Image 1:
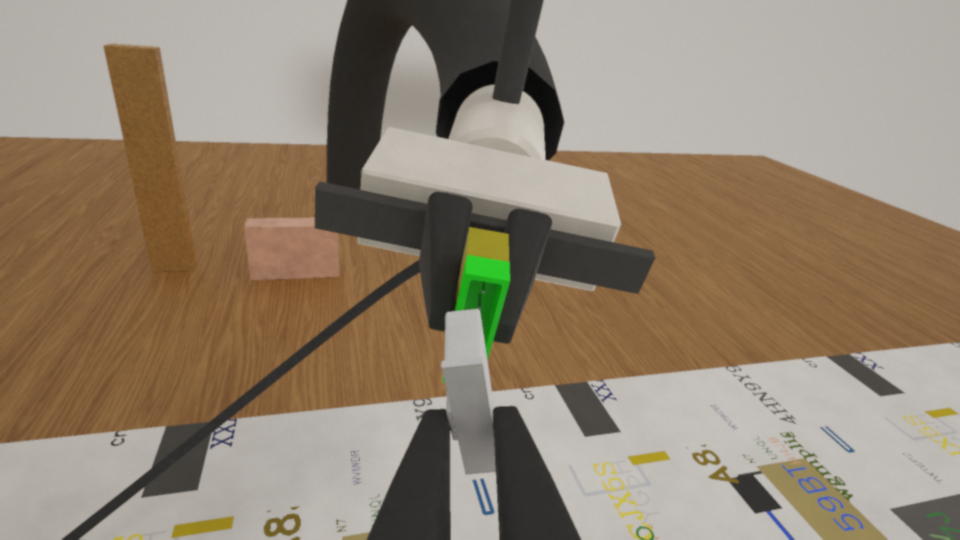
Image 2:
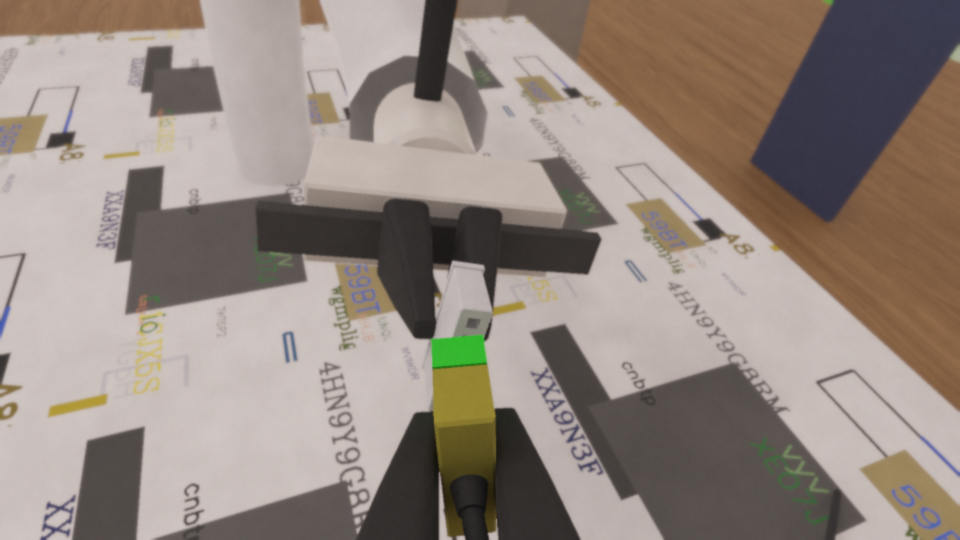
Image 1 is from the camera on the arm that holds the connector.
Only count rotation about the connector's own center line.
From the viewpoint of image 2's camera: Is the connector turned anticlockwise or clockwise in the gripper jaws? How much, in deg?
Clockwise, 5°
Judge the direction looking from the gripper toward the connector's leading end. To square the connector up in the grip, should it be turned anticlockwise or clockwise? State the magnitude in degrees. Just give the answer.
Clockwise, 5°
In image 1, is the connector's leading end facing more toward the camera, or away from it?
Away
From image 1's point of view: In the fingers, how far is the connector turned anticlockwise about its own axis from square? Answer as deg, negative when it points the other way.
5
